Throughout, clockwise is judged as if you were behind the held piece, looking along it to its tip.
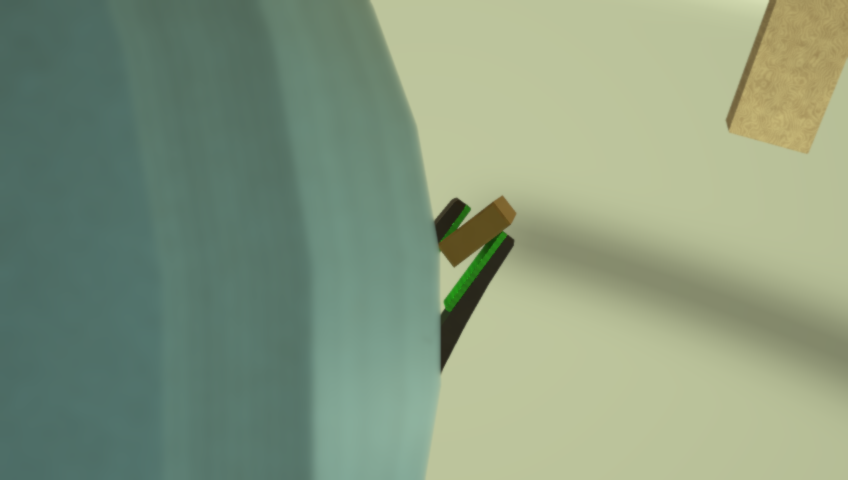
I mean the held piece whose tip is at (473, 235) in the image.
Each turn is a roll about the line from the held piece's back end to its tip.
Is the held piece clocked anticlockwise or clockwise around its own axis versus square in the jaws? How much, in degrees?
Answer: Anticlockwise, 15 degrees
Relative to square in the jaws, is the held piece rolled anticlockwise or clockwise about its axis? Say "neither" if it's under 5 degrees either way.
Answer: Anticlockwise
